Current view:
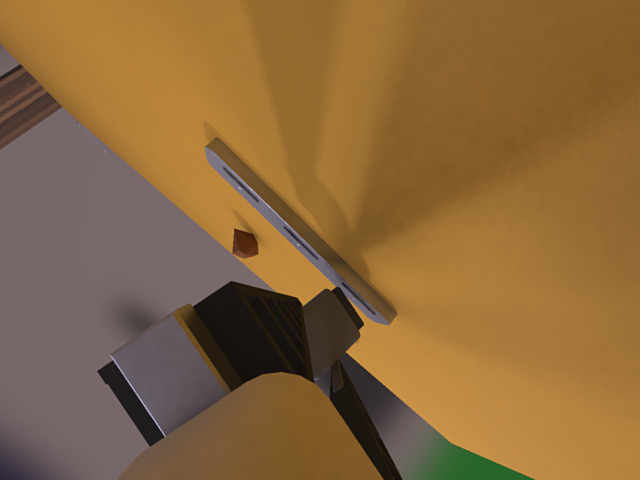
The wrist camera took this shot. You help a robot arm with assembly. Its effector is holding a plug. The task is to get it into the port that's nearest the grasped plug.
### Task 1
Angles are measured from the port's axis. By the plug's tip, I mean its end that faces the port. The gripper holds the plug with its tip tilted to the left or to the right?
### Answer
The tip is tilted to the right.
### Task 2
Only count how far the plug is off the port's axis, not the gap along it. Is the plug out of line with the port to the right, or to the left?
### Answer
left
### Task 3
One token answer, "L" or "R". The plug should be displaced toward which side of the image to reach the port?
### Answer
R
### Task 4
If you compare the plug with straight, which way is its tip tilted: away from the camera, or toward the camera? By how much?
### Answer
Away from the camera, 20 degrees
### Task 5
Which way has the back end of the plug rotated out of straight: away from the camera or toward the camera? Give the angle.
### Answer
Toward the camera, 20°
